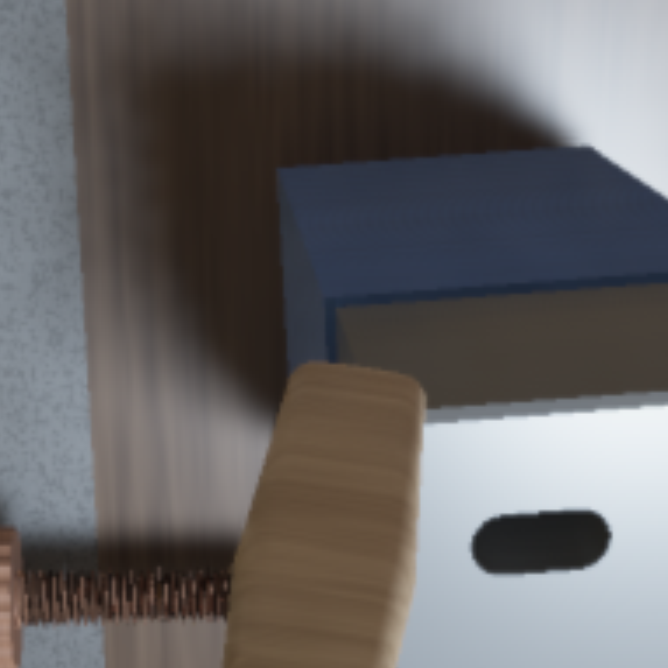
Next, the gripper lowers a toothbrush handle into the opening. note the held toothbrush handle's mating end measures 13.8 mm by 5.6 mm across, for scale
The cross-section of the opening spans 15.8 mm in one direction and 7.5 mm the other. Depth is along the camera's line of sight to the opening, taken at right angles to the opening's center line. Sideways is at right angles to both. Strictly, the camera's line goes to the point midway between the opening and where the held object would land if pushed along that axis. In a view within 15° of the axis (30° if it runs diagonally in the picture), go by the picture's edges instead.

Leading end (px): (358, 382)
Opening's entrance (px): (541, 542)
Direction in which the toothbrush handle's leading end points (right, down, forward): [0.12, -0.41, 0.91]
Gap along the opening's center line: 6 mm
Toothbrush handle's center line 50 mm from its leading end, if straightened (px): (433, 585)
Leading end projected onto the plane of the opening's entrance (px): (352, 365)

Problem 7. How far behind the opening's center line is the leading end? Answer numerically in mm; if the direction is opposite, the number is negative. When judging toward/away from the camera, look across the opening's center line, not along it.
-28

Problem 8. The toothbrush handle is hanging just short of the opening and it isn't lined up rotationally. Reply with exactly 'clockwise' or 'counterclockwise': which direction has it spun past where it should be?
clockwise

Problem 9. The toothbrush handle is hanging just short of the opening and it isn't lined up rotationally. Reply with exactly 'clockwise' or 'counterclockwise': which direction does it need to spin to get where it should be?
counterclockwise

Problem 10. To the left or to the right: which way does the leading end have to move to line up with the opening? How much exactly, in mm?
Right, 10 mm

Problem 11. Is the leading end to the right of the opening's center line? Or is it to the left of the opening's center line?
Left
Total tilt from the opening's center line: 9 degrees
